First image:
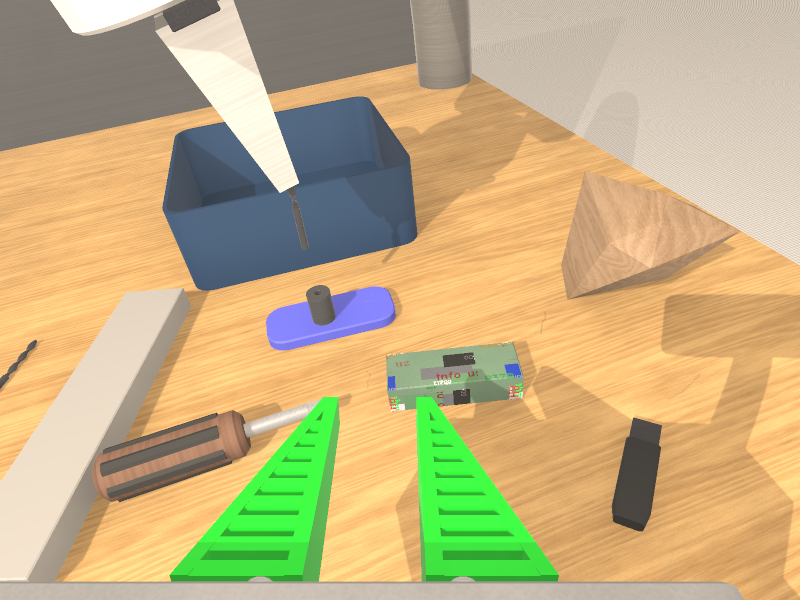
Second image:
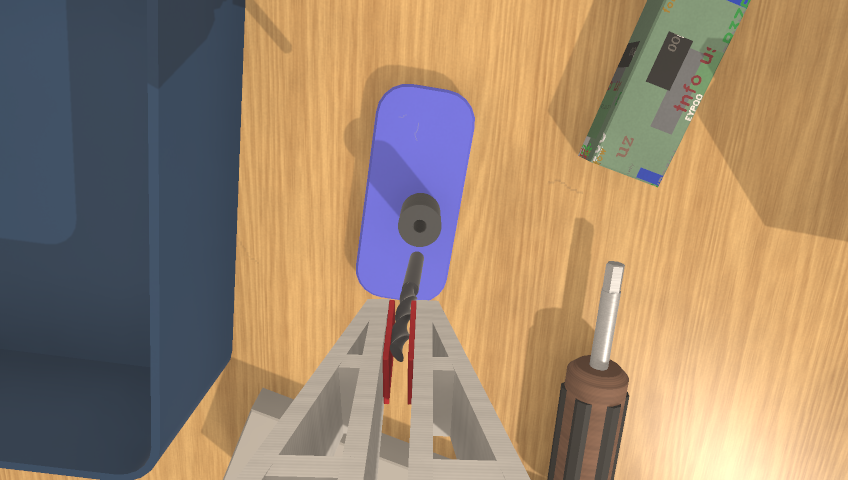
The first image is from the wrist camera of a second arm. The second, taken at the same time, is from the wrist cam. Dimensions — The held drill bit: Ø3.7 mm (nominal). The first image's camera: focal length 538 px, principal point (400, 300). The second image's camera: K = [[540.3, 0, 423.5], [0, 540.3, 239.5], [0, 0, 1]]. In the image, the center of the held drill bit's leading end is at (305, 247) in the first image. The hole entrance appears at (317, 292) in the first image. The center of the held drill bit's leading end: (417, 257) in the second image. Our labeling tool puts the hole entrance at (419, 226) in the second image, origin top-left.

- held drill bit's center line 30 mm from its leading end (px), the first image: (293, 196)
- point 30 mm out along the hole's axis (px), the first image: (306, 248)
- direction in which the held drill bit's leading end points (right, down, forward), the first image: [0.10, 0.80, 0.59]
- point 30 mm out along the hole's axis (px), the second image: (417, 255)
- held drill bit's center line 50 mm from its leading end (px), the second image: (398, 343)
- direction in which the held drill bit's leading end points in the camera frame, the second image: [0.05, -0.26, 0.96]
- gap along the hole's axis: 30.4 mm
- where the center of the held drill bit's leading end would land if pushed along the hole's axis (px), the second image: (419, 227)
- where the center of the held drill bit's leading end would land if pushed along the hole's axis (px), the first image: (316, 292)
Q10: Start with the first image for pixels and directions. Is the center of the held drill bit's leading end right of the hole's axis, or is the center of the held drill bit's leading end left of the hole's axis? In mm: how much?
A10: left, 0.5 mm
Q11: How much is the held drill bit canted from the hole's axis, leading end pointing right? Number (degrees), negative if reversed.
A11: -1
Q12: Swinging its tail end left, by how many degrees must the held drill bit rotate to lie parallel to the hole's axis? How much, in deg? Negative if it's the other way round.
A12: 1
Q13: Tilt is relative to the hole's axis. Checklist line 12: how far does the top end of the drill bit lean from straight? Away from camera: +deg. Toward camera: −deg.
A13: 2°
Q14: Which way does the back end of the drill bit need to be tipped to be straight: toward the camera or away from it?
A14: The back end needs to be tipped toward the camera.
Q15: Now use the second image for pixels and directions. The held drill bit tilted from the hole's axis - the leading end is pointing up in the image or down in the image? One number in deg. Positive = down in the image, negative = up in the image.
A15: 1
